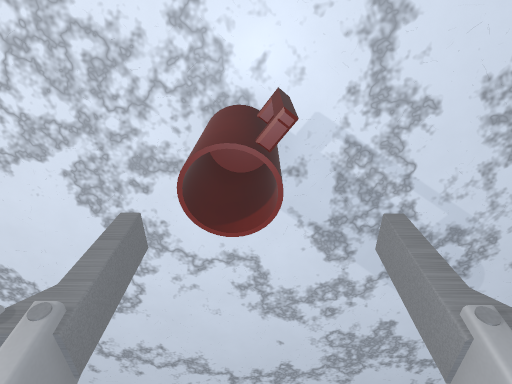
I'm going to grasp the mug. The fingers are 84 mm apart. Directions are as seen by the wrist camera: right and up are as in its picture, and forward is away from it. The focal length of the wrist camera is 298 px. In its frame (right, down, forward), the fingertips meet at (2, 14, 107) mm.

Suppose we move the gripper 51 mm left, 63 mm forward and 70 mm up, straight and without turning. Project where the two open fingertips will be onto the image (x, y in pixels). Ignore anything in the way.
(95, 94) and (242, 94)

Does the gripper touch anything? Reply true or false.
false

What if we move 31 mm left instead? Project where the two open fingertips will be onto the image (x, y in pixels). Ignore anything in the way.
(58, 231) and (291, 232)

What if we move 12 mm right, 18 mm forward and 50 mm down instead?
(189, 343) and (389, 346)

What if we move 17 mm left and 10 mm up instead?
(97, 203) and (330, 203)

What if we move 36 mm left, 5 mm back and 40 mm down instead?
(34, 350) and (279, 353)

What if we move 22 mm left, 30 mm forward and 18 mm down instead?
(120, 260) and (303, 261)

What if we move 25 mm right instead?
(214, 231) and (450, 232)

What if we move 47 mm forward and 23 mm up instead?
(178, 175) and (341, 175)
